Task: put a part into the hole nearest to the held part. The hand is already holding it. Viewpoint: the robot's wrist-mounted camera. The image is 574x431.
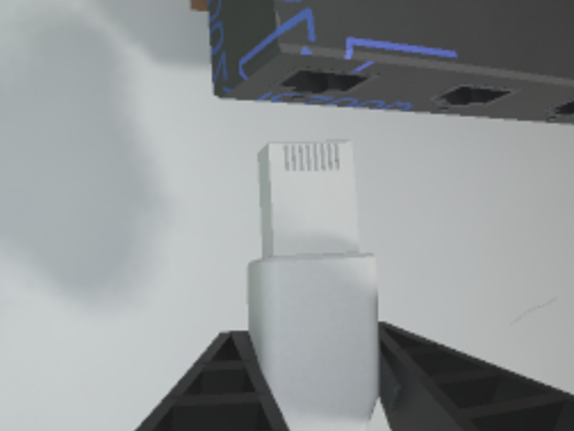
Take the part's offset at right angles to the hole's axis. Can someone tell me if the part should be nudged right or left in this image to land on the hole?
It should be nudged right.
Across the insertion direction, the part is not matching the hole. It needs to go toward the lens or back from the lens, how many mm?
Back from the lens, 7.8 mm.
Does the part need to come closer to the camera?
No.
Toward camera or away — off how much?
7.8 mm toward the camera.
